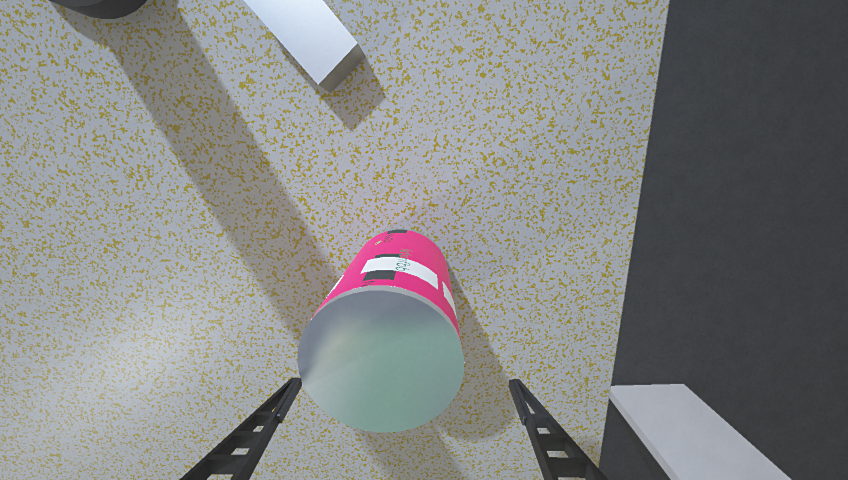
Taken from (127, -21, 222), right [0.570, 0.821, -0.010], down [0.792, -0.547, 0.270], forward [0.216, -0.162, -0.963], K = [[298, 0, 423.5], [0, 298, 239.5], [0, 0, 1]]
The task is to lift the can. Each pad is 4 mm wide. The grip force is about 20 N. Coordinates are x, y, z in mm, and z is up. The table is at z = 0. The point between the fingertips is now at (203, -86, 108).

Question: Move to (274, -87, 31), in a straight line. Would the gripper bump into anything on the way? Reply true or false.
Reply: true
